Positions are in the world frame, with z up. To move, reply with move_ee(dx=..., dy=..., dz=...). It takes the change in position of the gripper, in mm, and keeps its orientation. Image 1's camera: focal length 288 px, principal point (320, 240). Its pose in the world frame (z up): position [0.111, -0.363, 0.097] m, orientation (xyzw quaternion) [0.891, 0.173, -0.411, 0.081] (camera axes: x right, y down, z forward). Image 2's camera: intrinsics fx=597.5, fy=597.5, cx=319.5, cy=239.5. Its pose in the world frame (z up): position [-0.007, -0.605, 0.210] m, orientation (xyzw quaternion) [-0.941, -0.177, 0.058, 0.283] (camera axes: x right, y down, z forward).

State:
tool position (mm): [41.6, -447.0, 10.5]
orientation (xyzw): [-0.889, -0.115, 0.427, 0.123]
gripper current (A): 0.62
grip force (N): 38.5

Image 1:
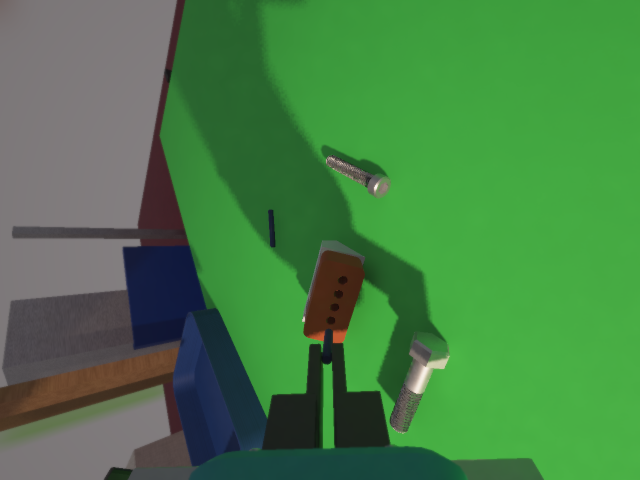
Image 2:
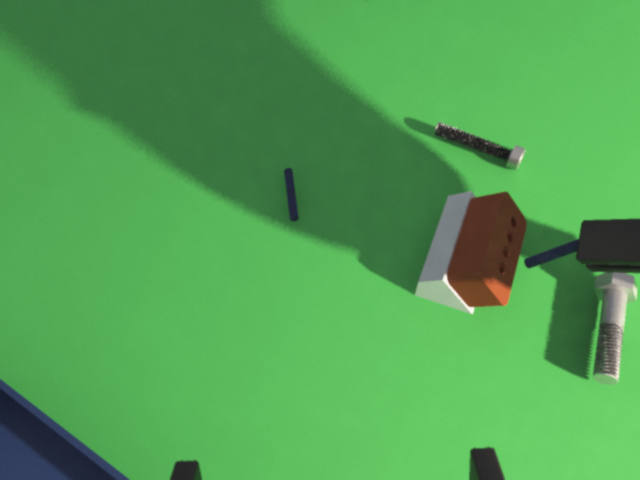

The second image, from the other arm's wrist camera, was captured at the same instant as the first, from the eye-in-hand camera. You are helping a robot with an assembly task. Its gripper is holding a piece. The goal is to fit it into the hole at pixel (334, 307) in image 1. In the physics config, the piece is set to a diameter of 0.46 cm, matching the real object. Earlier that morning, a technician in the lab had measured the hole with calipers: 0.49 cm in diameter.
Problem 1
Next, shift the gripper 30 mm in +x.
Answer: move_ee(dx=30.0, dy=0.0, dz=0.0)
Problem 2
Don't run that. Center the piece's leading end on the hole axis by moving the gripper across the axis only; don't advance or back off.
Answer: move_ee(dx=0.7, dy=8.8, dz=-0.9)
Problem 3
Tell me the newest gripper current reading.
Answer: 0.62 A
